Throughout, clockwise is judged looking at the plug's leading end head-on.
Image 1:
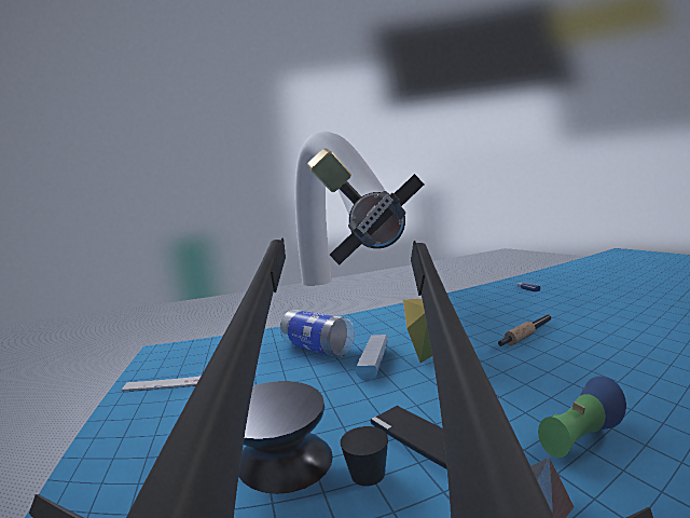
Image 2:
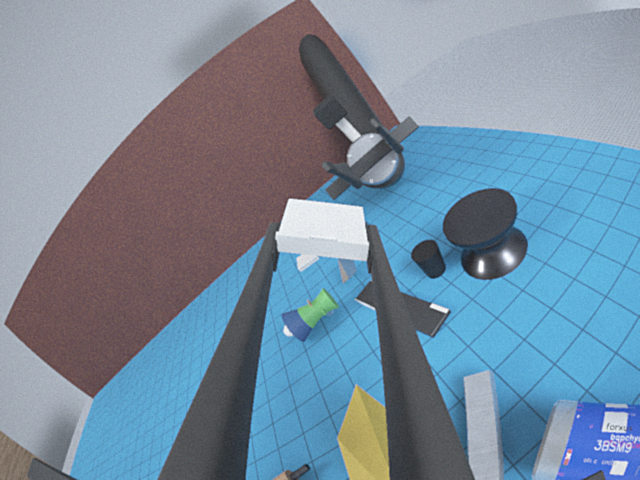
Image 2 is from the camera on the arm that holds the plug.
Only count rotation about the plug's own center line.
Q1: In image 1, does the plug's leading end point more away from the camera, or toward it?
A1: Toward
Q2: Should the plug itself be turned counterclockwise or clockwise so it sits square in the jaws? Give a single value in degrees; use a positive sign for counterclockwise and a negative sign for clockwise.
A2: -5
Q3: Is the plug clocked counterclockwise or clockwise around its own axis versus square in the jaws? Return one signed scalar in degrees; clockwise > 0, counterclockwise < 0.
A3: -5
